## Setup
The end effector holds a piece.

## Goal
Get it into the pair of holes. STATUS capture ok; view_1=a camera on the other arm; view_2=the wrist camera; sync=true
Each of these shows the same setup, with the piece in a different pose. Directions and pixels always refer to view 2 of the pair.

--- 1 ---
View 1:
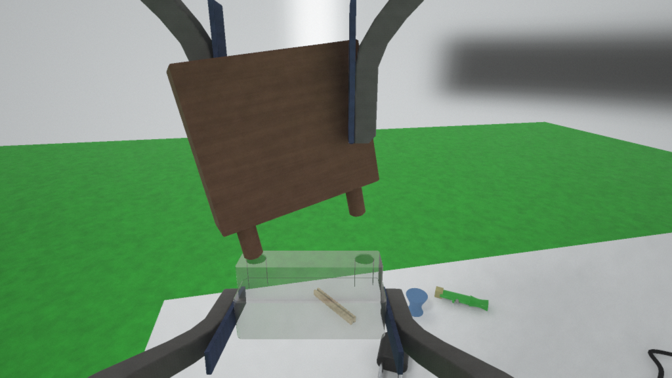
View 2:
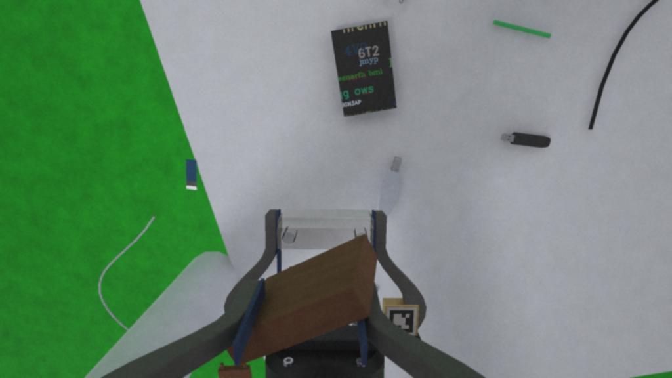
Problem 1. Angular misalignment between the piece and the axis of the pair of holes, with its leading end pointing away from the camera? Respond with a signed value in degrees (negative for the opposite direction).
-1
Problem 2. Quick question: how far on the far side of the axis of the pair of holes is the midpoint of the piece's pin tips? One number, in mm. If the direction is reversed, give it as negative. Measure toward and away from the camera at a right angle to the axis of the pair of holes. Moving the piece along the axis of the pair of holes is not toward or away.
3.7
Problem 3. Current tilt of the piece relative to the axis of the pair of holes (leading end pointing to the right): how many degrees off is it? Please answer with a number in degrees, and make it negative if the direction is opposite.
10
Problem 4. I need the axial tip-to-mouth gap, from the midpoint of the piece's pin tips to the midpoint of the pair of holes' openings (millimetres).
10.0

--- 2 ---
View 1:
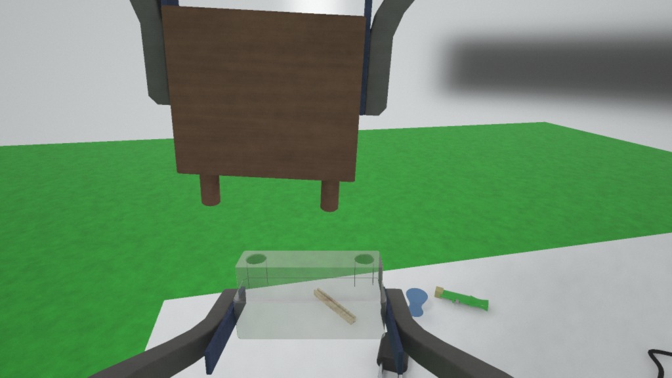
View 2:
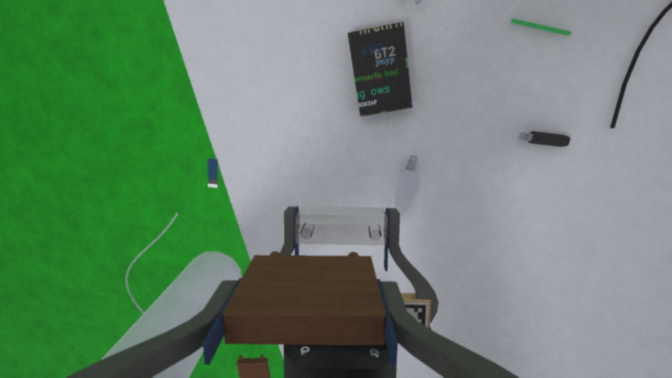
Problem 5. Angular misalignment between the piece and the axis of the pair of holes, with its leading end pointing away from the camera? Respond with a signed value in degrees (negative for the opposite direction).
1
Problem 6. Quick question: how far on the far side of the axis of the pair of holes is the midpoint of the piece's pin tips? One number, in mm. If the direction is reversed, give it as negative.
4.5
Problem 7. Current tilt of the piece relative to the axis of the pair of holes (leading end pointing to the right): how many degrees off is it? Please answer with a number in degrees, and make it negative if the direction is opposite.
-3
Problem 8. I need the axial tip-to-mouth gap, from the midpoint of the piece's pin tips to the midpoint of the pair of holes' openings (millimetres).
17.6

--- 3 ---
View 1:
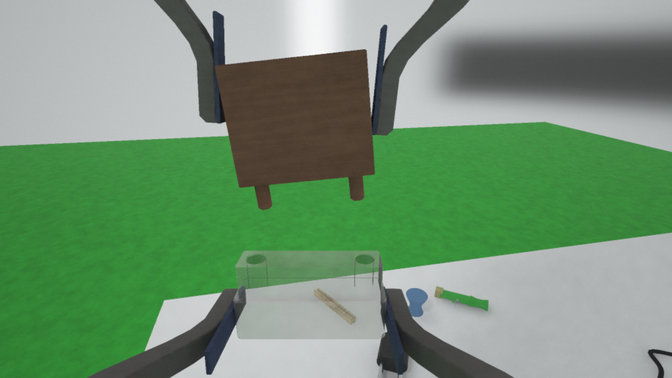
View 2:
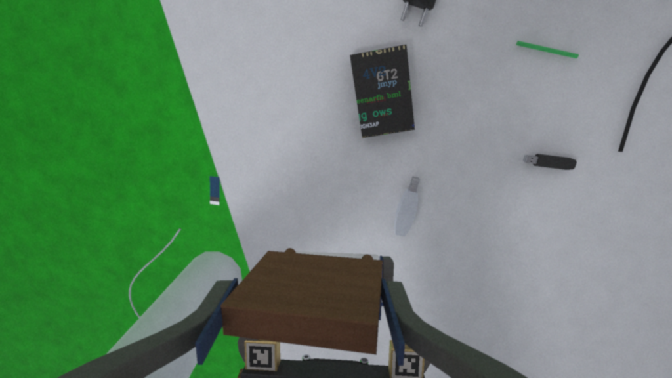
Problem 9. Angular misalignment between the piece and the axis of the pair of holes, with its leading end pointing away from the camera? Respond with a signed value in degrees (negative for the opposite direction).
-1
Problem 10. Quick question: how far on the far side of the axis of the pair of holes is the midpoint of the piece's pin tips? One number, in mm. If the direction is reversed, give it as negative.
-20.1
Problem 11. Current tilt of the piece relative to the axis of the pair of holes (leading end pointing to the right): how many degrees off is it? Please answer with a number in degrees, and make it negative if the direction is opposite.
6
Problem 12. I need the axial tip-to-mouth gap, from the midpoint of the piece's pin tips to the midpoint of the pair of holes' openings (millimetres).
10.1

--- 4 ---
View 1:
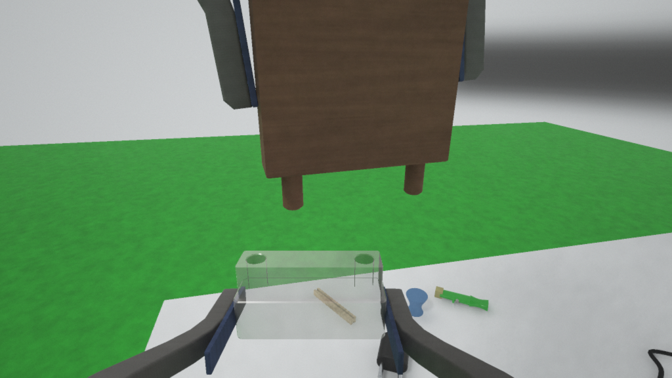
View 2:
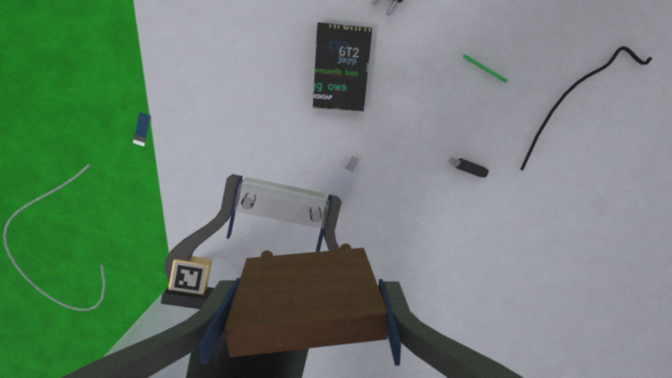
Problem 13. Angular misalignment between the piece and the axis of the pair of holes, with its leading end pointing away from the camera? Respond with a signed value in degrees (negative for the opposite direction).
-4
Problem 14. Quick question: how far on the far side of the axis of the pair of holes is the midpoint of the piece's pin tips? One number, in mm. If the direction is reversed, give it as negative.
10.6
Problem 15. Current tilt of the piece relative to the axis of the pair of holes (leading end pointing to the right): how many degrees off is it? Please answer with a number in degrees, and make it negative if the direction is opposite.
1
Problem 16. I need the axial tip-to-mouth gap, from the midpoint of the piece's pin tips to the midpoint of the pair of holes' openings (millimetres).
21.6

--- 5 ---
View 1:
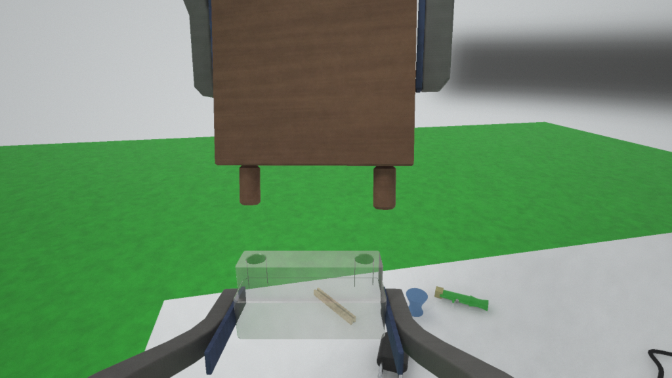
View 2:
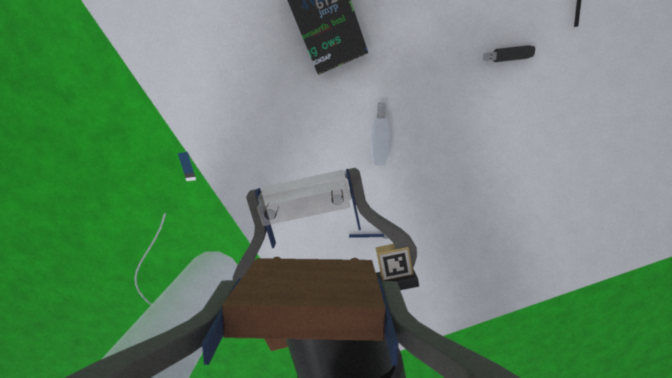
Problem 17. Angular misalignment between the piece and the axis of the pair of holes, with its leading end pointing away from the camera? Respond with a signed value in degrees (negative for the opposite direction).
13
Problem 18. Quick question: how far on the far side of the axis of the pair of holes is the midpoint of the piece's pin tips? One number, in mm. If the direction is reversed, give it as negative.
14.3
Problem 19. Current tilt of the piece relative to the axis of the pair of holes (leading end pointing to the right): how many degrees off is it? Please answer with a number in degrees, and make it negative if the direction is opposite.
4
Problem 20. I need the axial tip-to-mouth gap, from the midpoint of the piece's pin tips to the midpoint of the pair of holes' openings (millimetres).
22.5
